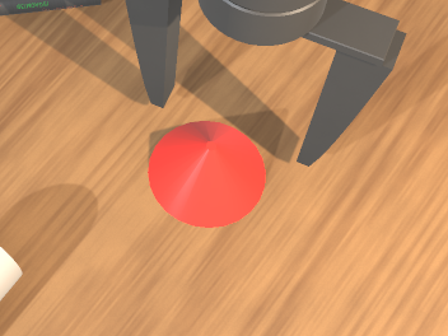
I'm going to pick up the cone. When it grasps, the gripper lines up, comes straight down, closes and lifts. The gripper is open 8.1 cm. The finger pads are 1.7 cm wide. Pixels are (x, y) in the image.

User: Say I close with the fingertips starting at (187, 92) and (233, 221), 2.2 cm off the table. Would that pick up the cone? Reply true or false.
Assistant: false
